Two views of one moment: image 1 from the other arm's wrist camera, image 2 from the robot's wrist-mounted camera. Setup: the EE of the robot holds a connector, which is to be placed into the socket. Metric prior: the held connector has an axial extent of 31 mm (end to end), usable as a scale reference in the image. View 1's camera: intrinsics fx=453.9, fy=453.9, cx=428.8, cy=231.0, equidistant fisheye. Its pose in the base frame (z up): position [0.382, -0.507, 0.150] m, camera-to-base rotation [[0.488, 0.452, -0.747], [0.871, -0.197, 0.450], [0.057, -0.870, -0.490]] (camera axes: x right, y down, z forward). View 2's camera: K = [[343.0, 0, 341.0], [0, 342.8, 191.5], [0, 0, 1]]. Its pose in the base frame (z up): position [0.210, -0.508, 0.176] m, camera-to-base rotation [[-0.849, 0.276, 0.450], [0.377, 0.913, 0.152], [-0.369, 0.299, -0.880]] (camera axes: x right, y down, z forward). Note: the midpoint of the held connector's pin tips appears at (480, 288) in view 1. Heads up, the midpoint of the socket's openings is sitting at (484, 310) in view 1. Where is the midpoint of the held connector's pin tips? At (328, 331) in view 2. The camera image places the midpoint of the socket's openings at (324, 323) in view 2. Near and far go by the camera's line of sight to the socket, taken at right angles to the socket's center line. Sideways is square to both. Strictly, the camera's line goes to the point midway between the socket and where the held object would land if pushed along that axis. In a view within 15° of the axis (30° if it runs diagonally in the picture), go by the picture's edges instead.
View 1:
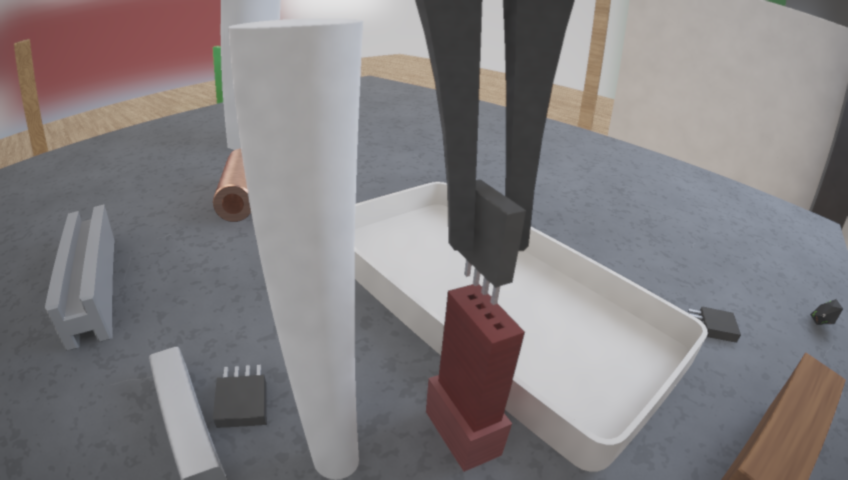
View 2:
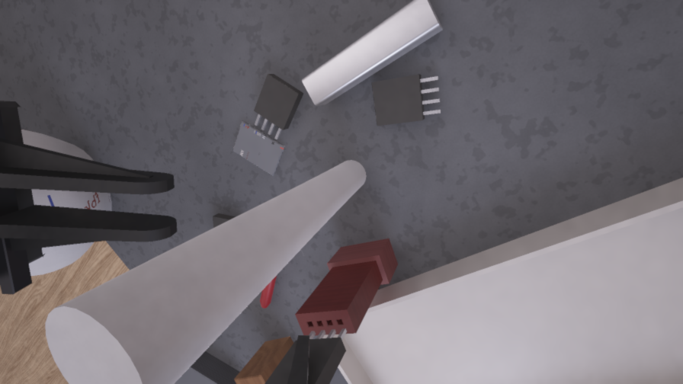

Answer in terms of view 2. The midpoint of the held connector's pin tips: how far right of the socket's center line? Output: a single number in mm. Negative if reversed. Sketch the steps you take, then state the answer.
Tip at (328, 331), socket at (324, 323)
Gap along the axis ≈ 5.1 mm
Pushed straight in, it lands at (333, 323)
Its miss has a component of 7.6 px right
Scale that way ≈ 2.35 px/mm
Offset = 7.6 / 2.35 = 3.2 mm
So: 3.2
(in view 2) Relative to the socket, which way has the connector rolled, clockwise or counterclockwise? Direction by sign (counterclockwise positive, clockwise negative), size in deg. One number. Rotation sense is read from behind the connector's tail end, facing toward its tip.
1
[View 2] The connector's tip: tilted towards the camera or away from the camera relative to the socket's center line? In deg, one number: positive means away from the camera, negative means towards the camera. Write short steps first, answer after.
If it were straight, the connector would be seen about 46° from end-on
It's seen about 46° from end-on
Its tail end leans 46 - 46 = 0°
So: 0
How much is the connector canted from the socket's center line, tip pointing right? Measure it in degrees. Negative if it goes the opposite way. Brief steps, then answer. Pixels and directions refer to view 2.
Tip at (328, 331)
10 mm back along its center line: (318, 348)
If it were straight, that would be at (318, 348)
The difference has a component of 0.0 px right
At about 2.6 px/mm, that's 0.0 / 2.6 = 0.0 mm
Its tail end leans asin(0.0 / 10) = 0° that way
So: 0
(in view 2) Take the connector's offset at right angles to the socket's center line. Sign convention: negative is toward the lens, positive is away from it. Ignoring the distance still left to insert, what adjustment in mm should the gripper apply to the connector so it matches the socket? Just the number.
3.0
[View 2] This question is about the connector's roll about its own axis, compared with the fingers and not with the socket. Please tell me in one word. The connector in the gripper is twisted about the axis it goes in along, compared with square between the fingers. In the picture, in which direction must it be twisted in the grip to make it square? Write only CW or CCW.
CW
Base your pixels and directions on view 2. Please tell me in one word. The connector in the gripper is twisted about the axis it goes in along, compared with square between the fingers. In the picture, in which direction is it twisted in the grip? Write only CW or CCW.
CCW
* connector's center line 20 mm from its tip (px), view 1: (488, 231)
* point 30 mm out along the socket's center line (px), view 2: (290, 376)
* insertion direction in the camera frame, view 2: [0.37, -0.30, 0.88]
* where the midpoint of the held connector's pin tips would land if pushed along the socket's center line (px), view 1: (478, 301)
